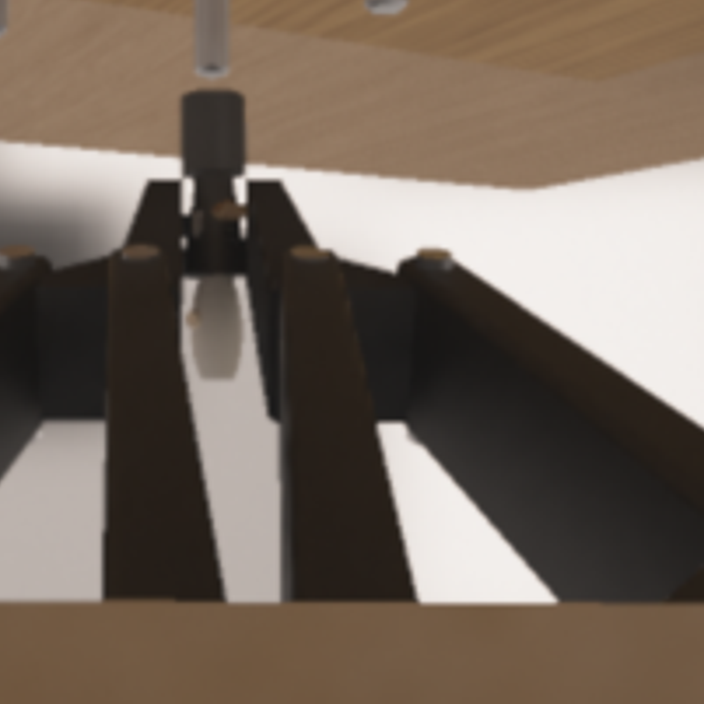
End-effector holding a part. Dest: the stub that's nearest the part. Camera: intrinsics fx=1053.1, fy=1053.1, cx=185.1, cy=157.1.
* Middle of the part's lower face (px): [212, 96]
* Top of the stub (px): [211, 74]
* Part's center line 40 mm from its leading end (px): [216, 337]
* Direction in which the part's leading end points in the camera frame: [-0.01, -0.98, 0.20]
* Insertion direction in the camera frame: [0.00, -0.98, 0.18]
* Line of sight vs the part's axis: 75°
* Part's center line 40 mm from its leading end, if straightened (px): [212, 337]
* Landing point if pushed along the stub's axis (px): [212, 68]
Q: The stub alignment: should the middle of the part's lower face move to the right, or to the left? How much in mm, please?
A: Left, 0.1 mm
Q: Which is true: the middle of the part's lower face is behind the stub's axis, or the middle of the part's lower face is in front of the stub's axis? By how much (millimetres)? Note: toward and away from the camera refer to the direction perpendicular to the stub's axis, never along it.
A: Hard to tell from this view: somewhere between 8.0 mm in front and 2.0 mm behind. A closer look or another angle would help.
